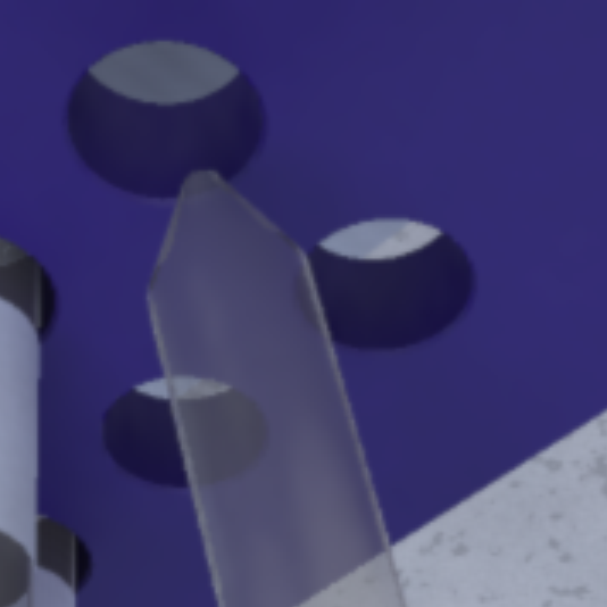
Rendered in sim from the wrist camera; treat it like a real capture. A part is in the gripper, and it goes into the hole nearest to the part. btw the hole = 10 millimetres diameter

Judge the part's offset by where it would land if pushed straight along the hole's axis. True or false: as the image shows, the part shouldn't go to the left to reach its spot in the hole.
False

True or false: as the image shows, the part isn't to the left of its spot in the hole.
True

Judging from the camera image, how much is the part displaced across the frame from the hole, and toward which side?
2 mm toward the right

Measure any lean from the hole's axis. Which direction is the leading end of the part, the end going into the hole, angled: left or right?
left
